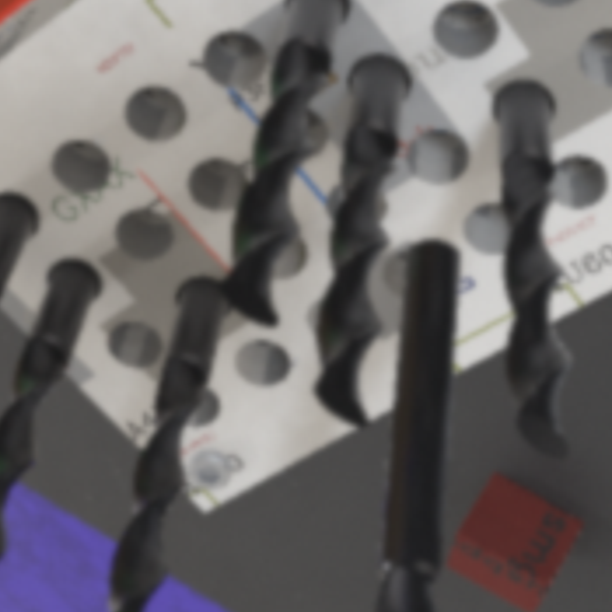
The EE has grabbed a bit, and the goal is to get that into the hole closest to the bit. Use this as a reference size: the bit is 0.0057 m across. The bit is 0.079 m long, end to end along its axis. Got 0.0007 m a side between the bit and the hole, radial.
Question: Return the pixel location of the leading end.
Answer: (434, 250)

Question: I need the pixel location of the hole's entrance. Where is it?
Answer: (438, 157)

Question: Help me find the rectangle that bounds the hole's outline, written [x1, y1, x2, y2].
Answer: [406, 129, 470, 184]

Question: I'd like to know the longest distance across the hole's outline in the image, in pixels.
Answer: 64

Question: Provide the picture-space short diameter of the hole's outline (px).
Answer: 56

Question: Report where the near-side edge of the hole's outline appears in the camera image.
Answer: (439, 129)

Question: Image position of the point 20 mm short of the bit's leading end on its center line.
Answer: (420, 426)

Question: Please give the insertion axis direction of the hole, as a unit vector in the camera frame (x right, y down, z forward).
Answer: [0.01, -0.70, 0.71]

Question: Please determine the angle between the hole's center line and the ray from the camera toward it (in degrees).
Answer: 27

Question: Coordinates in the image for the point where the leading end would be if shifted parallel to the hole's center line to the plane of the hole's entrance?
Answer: (438, 155)

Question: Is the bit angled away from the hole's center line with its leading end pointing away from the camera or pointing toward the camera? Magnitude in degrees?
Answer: 25° toward

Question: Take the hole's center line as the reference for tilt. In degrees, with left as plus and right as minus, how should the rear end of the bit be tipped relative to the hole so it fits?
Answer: -2°

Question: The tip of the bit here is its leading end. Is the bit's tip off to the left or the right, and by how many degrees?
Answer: The right, 2°
